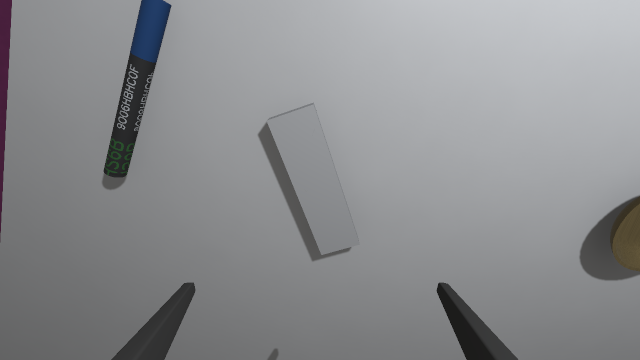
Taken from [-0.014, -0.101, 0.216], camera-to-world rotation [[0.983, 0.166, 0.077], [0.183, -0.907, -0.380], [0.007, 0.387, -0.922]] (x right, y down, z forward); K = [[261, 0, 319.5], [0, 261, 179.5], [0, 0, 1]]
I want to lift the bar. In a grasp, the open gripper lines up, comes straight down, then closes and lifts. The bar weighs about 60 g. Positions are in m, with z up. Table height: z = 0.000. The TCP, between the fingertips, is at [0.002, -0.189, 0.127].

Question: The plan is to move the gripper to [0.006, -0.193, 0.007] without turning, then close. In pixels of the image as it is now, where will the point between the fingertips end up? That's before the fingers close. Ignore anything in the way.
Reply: [321, 186]

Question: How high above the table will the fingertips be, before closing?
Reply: 0.007 m

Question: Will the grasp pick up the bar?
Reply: Yes

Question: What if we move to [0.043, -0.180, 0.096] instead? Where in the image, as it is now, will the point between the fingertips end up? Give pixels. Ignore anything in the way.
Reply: [392, 241]

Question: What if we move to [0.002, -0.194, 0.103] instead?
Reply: [315, 260]
